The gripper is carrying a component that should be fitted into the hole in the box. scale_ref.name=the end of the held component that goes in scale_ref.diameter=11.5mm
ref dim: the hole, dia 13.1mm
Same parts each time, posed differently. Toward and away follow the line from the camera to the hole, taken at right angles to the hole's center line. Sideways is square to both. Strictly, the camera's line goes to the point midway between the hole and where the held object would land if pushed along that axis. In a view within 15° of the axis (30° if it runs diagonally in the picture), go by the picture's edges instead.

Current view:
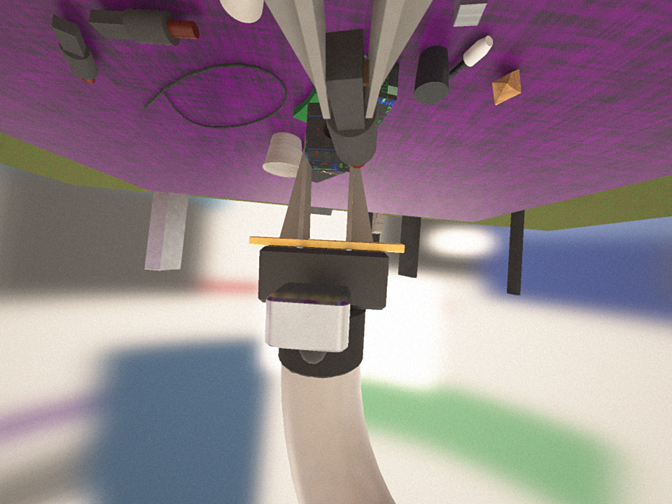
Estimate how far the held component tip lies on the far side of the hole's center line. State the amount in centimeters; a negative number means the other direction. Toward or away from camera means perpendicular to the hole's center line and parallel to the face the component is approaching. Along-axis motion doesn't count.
-2.2
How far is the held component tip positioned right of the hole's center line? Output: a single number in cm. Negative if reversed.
1.4
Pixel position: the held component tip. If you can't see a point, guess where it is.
(357, 159)
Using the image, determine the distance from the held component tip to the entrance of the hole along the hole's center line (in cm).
0.1

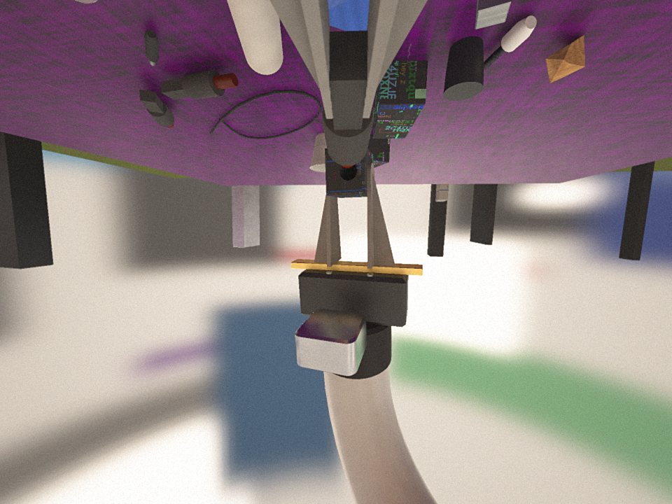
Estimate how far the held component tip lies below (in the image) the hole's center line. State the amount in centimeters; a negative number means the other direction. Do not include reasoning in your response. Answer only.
-0.5
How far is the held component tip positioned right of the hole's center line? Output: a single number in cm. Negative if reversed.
0.4
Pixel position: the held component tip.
(347, 159)
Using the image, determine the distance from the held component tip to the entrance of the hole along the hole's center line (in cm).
1.7

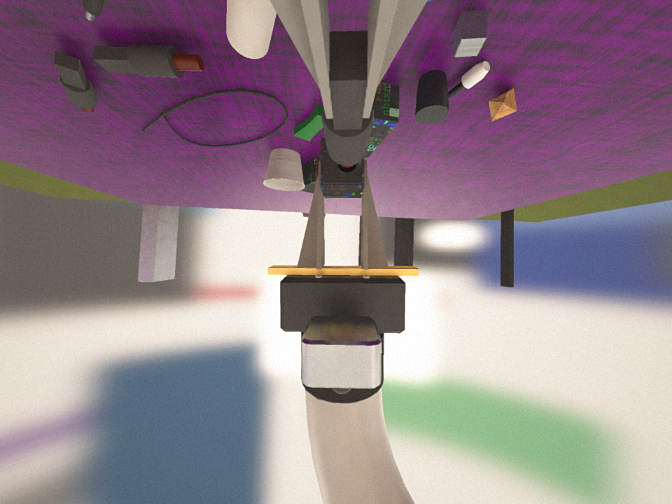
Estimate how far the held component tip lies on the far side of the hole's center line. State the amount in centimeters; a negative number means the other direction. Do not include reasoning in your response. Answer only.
0.0
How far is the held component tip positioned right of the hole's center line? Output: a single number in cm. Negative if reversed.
0.0
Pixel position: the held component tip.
(347, 159)
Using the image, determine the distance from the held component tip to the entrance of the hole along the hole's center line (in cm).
0.7

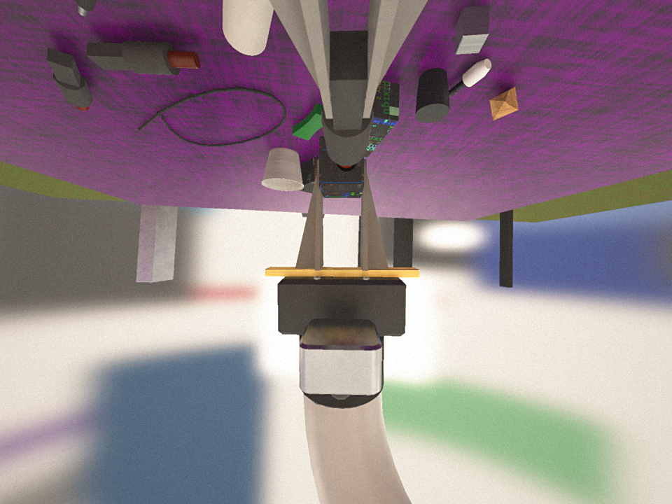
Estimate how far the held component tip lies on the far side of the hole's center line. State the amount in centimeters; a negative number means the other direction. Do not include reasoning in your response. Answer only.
0.0
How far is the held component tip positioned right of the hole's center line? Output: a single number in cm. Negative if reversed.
0.0
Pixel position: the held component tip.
(346, 159)
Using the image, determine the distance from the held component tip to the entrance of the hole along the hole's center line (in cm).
0.3

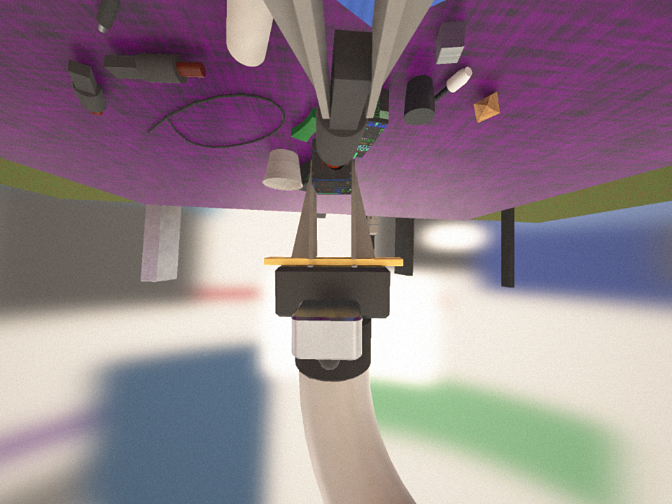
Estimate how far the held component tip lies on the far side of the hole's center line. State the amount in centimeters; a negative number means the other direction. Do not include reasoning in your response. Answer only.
-0.7
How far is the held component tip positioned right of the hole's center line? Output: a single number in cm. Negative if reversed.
-0.1
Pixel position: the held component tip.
(333, 159)
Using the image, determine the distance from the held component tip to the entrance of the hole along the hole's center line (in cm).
2.3

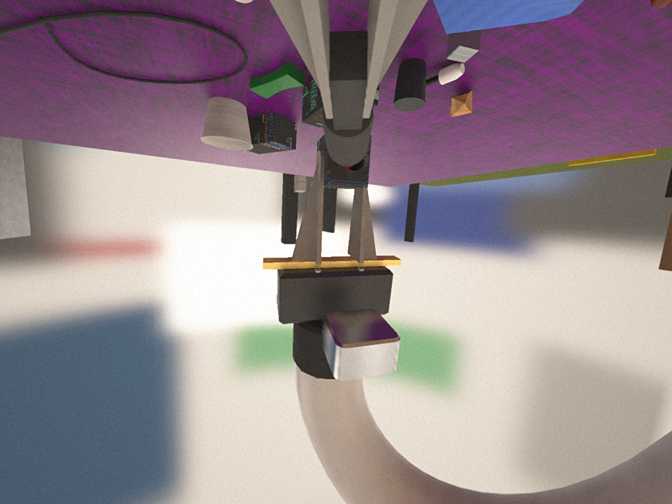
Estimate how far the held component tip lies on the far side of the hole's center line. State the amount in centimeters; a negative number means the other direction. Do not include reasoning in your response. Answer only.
-0.6
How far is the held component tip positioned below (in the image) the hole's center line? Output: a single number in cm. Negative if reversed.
-0.3
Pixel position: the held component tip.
(347, 159)
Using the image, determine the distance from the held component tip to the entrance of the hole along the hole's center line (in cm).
0.3
